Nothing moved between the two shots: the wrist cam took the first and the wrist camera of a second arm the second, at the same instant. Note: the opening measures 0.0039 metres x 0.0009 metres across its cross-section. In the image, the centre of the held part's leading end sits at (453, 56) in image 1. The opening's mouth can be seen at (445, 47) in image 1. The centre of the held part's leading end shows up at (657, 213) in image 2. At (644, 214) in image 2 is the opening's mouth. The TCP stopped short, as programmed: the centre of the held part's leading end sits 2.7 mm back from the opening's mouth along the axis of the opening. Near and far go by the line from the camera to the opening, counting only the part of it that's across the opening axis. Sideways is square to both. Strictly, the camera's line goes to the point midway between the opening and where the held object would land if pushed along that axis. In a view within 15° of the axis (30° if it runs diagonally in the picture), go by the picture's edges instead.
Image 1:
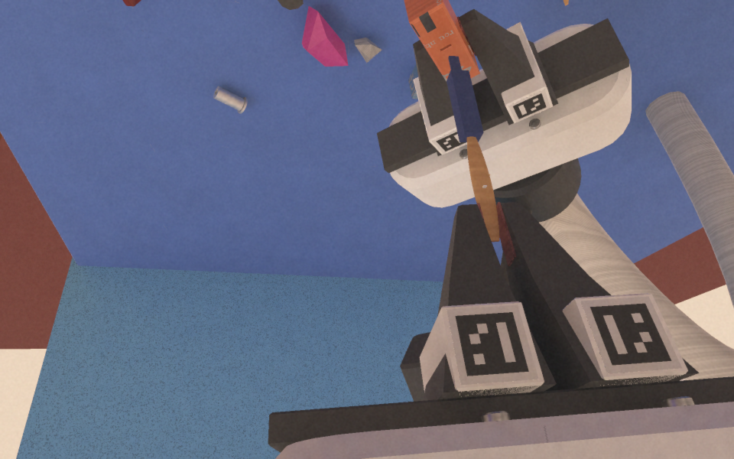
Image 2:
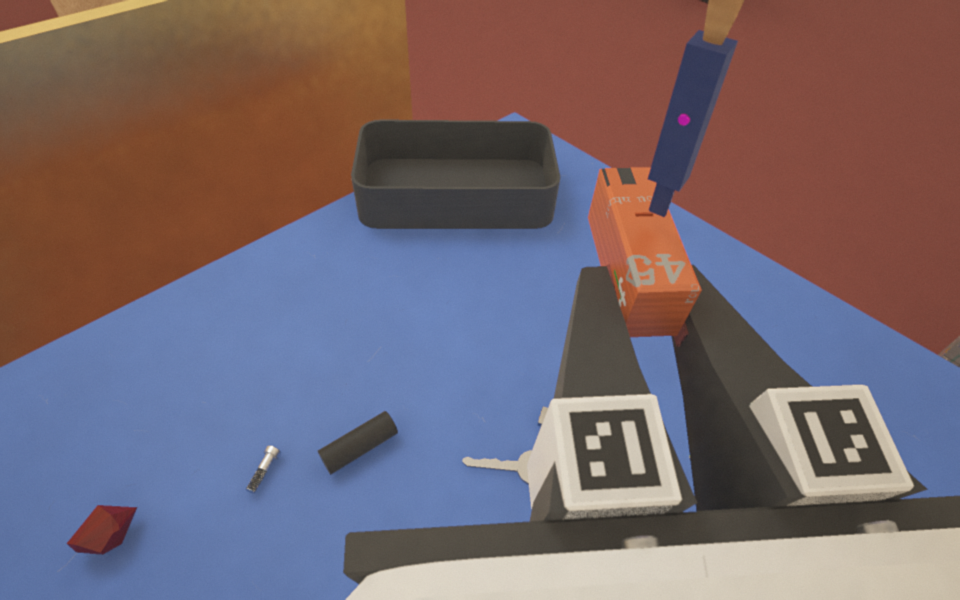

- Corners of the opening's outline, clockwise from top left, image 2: (635, 213), (653, 212), (654, 215), (636, 216)
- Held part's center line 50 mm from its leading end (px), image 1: (480, 175)
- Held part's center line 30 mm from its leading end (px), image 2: (701, 76)
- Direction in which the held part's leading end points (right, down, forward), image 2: [0.01, 0.61, 0.79]
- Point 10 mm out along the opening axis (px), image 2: (658, 176)
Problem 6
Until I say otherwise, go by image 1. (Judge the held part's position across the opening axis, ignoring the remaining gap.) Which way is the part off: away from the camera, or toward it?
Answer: away
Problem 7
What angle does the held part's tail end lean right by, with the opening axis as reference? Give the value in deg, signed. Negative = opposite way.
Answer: -2
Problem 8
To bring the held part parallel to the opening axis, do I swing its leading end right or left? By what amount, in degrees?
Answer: Left, 2°
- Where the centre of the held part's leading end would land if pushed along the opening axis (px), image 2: (653, 223)
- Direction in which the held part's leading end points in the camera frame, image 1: [-0.07, -0.90, 0.43]
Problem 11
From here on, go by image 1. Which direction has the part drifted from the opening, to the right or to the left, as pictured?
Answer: It has drifted to the right.
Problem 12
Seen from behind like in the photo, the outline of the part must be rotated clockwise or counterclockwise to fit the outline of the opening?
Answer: counterclockwise
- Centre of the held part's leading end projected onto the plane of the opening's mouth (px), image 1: (451, 51)
